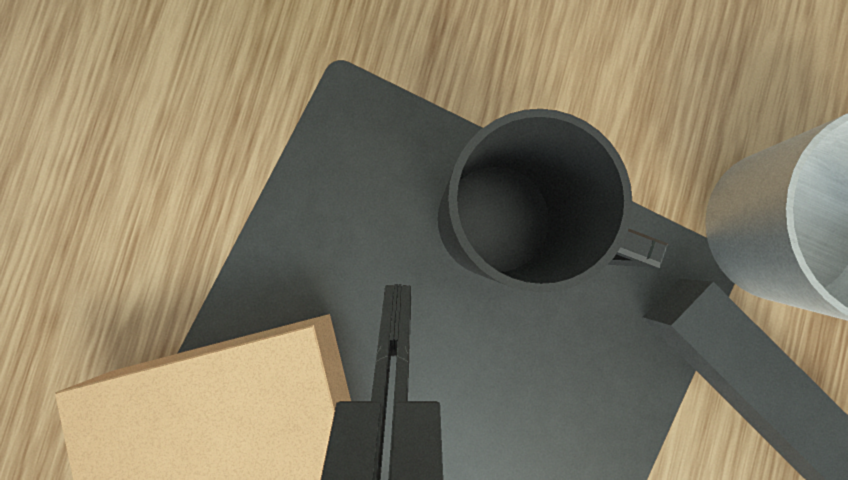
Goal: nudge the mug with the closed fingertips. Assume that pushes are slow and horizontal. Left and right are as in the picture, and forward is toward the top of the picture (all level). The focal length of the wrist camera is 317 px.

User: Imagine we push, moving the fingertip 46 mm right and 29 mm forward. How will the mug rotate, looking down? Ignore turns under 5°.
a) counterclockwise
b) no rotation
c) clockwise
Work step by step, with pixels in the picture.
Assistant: The push goes from (398, 292) to (495, 231).
In the picture, it goes mostly right.
The center of mass is at (519, 217). Projected to the push's height, it's at (535, 211).
The push's line passes through the center of mass.
Pushing right, through the center of mass, slides it with almost no turn.
Answer: b

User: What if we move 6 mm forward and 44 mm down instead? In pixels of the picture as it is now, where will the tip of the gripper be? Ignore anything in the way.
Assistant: (403, 274)

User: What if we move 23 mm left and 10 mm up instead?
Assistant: (345, 295)

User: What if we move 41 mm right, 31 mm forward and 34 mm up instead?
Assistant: (503, 220)

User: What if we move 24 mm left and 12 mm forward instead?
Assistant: (348, 266)
